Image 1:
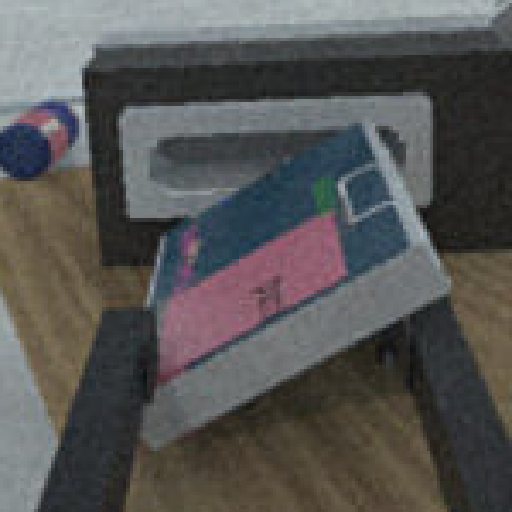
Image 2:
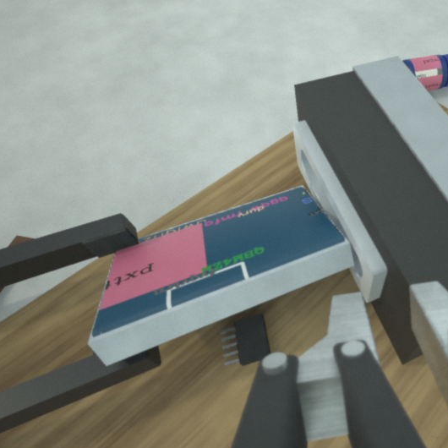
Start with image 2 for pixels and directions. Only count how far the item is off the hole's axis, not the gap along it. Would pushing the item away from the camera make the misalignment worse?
Yes
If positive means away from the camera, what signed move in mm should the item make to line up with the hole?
-9.1 mm
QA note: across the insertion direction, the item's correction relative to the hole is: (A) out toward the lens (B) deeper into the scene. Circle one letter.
A
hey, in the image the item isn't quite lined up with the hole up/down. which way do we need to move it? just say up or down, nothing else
up
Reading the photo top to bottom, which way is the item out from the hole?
Toward the bottom
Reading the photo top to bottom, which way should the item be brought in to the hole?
Toward the top
